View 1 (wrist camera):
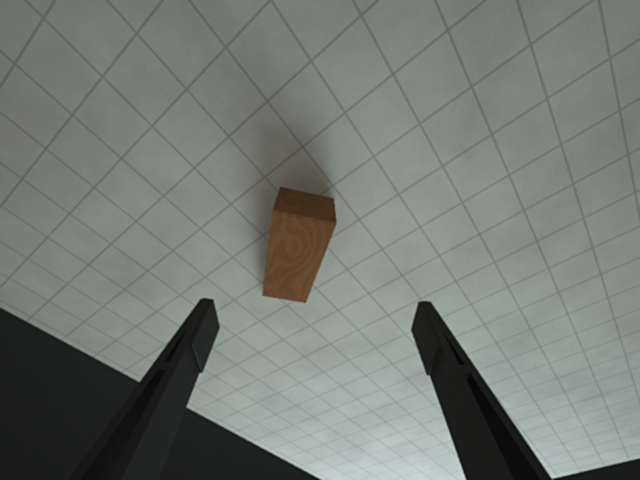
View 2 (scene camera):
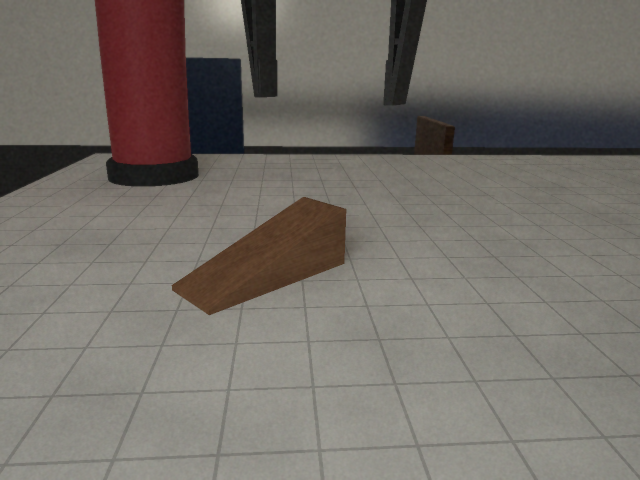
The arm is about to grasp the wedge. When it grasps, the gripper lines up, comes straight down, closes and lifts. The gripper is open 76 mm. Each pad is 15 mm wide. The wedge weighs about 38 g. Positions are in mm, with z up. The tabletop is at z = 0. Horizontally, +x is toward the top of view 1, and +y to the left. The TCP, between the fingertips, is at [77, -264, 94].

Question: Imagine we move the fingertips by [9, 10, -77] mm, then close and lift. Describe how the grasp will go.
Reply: It's held firmly, and lifts cleanly.
